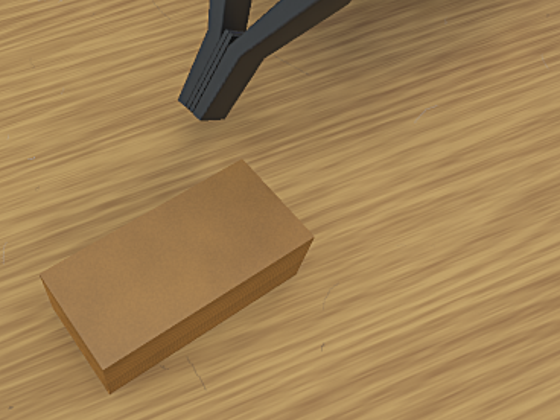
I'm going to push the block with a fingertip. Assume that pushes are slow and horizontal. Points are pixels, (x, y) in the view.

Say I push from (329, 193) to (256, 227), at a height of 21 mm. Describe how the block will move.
It slides along with almost no turn.
